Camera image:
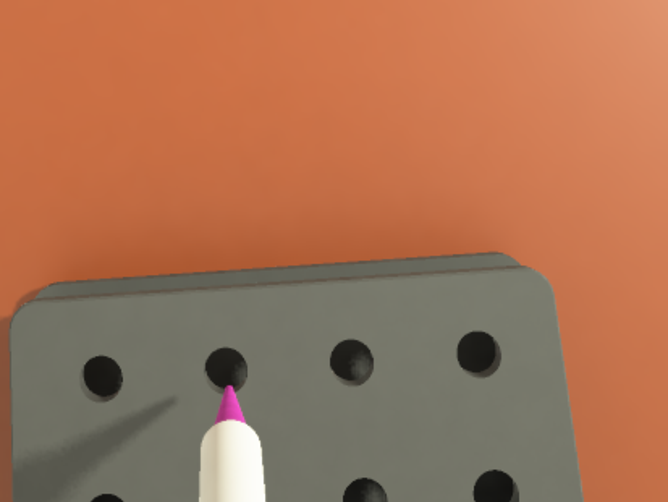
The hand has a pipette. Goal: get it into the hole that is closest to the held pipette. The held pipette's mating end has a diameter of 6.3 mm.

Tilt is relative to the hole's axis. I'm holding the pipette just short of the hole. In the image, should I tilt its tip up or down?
Down

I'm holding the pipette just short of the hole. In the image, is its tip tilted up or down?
Up

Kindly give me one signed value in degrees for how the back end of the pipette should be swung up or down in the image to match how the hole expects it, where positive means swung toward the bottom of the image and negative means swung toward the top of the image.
-12°

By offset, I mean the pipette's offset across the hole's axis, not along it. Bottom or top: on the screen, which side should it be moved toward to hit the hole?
top

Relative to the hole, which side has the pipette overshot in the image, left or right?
Right

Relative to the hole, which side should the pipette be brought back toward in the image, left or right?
Left

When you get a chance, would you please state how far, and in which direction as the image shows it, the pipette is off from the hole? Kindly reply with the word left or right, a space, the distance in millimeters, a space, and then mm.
right 0.8 mm

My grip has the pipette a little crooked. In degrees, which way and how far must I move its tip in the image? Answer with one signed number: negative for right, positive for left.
-3°
